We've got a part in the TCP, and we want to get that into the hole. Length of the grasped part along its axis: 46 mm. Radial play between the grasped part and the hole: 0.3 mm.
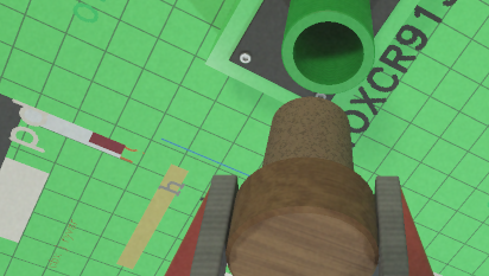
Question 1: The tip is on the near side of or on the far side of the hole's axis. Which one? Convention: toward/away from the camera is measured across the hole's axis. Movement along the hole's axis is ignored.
Far side

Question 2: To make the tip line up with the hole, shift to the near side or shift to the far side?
Near side

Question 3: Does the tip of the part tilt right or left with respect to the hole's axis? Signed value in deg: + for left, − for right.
1

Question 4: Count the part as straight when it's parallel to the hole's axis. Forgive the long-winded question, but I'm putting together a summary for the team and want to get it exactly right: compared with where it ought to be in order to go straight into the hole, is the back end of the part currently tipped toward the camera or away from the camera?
Away

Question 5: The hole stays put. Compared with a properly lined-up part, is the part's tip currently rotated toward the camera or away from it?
The tip is rotated 7° toward the camera.
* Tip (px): (310, 127)
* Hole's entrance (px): (328, 54)
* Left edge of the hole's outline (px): (292, 51)
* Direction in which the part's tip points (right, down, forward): [-0.06, -0.58, 0.81]
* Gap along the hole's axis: 4.60 cm
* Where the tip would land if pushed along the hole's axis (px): (316, 55)
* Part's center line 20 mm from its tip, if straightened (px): (307, 170)
